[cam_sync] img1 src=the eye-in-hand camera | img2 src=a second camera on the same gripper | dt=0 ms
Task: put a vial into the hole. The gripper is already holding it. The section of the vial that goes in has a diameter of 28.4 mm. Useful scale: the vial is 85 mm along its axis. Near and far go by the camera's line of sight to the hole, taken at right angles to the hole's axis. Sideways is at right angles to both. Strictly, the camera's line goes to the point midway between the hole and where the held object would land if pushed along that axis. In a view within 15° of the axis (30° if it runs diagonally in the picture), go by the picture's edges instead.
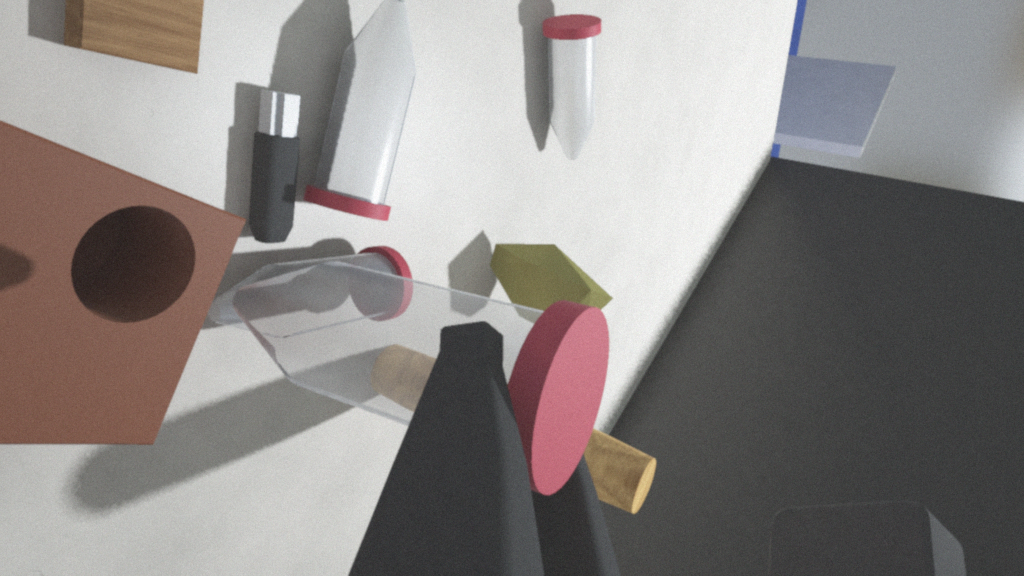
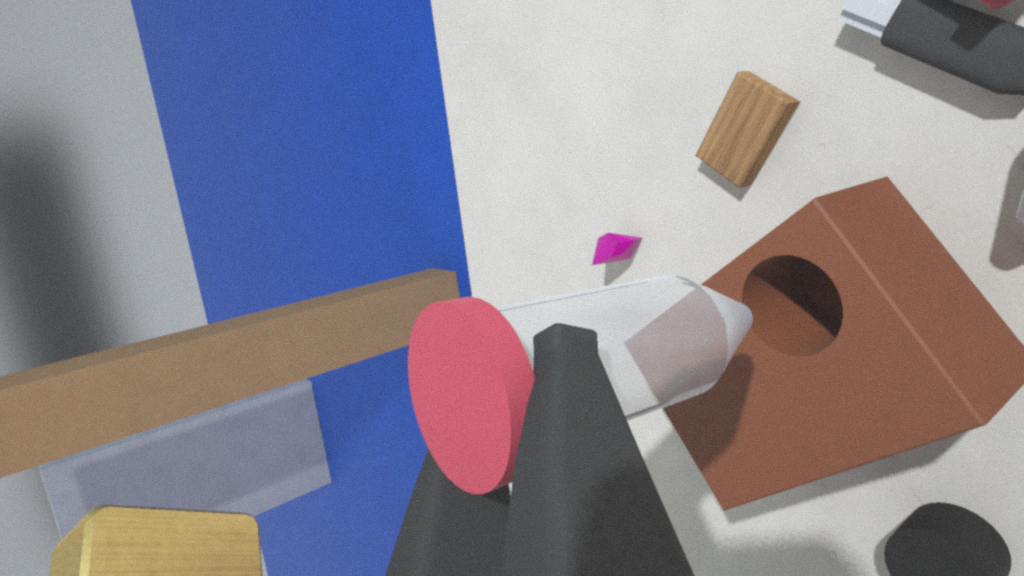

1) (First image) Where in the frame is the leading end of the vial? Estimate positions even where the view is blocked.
(245, 300)

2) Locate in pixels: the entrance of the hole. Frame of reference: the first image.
(138, 265)

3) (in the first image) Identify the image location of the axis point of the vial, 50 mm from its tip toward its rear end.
(416, 352)

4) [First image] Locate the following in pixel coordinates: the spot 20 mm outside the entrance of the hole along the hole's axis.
(185, 287)

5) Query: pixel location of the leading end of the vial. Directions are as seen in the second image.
(740, 317)

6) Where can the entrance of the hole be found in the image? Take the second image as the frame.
(789, 306)

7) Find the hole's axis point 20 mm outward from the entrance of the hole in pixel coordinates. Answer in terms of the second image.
(751, 324)

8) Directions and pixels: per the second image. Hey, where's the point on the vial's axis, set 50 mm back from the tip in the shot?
(597, 357)

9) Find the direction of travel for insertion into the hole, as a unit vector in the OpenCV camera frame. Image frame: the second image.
[0.78, -0.23, 0.59]

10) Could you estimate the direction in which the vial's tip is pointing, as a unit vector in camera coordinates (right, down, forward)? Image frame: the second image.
[0.80, -0.14, 0.58]

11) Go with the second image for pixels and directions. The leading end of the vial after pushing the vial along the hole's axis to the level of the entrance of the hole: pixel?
(803, 288)

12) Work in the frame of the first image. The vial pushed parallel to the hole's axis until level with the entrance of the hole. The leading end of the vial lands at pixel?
(166, 264)

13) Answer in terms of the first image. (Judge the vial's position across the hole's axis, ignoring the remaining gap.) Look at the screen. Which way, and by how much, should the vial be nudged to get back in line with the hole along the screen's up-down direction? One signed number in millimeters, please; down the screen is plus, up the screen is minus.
+3 mm

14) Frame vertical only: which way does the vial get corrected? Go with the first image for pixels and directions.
Toward the bottom

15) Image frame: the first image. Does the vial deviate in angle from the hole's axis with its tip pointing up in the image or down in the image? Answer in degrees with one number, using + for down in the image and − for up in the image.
+5

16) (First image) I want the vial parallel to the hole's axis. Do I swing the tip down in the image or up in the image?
up

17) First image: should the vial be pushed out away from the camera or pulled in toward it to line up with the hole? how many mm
pulled in toward the camera, 7 mm

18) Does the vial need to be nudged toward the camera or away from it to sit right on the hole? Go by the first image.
Toward it

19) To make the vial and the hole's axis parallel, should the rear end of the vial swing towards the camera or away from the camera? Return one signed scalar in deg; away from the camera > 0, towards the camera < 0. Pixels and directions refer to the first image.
-1

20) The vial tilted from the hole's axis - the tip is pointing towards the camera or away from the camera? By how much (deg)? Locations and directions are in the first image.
towards, 1 degree

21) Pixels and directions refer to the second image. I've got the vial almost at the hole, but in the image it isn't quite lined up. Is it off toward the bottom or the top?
top
